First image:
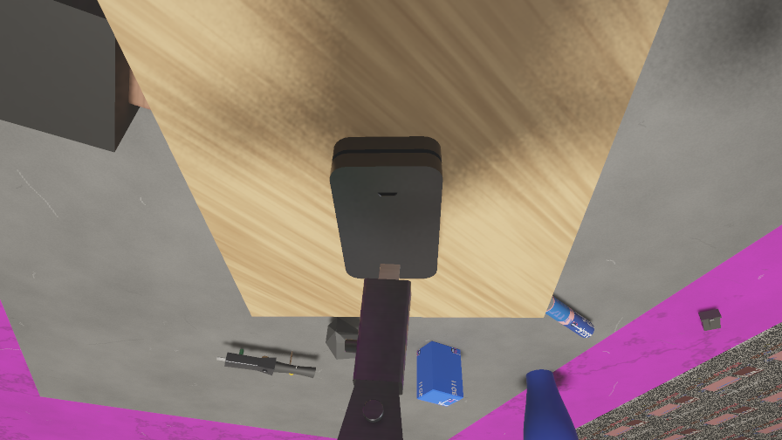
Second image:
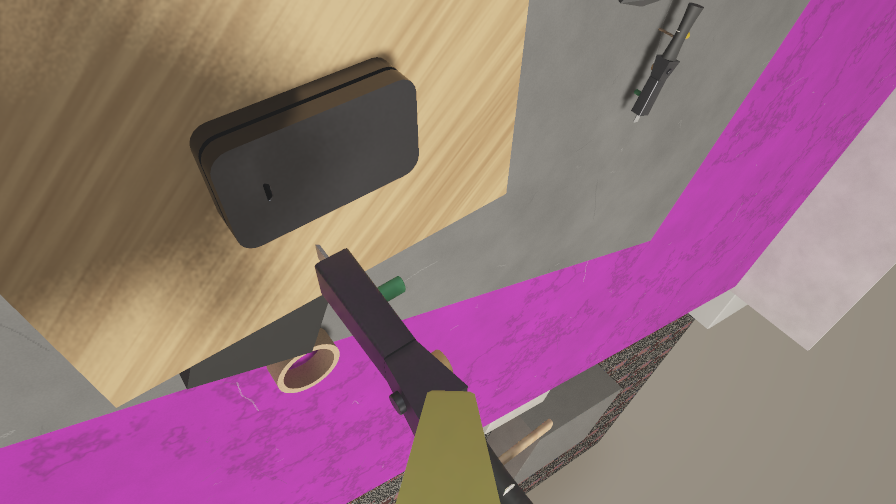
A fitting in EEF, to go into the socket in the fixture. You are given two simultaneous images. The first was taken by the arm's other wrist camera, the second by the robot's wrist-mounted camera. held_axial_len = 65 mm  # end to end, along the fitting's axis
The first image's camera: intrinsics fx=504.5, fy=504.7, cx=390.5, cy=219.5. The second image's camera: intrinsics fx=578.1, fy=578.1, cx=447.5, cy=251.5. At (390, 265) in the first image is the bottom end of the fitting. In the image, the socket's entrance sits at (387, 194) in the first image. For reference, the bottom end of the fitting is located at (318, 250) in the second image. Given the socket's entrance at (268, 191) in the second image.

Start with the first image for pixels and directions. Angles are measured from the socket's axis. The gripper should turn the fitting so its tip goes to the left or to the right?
So the tip goes to the left.
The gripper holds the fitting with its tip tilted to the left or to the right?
The tip is tilted to the right.
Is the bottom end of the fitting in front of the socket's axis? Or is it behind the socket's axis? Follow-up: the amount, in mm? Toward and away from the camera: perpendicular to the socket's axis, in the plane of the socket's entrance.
0 mm
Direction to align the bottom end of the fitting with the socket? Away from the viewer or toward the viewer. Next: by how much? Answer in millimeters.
0 mm
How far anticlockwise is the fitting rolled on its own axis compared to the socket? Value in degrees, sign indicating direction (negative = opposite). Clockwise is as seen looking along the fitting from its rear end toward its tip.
0
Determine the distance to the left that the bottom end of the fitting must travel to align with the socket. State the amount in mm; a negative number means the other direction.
1
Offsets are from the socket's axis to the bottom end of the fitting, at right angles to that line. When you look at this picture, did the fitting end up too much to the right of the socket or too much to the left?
right
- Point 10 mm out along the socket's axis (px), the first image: (386, 227)
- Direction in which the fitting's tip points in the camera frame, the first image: [0.08, -0.76, 0.64]
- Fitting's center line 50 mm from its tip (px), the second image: (495, 486)
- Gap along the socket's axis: 20 mm
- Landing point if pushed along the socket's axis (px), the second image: (268, 186)
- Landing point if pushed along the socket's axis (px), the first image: (392, 195)
